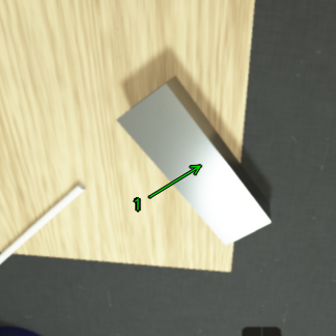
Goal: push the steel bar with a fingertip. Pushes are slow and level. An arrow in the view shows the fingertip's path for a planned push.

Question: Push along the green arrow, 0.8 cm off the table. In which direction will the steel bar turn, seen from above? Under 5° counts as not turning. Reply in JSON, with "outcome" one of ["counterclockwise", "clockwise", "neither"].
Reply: {"outcome": "neither"}
